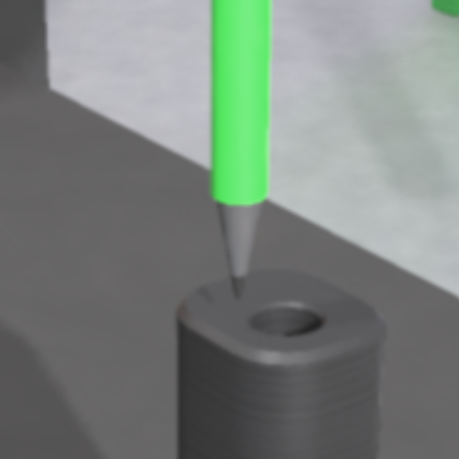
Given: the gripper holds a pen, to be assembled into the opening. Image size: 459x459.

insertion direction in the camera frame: [0.02, 0.84, 0.55]
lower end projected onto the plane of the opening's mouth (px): x=237, y=331
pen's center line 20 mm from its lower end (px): x=239, y=148
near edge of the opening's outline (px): x=286, y=334
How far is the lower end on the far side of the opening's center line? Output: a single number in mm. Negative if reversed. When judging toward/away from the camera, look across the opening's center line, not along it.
-3.8
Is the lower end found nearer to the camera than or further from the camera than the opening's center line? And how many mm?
3.8 mm nearer
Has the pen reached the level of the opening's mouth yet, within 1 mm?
no
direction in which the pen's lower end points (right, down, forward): [0.02, 0.84, 0.55]
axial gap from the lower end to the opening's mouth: 4.5 mm
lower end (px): x=238, y=298
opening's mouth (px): x=286, y=318
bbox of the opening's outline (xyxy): [250, 303, 322, 334]
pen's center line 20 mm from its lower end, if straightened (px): x=239, y=148
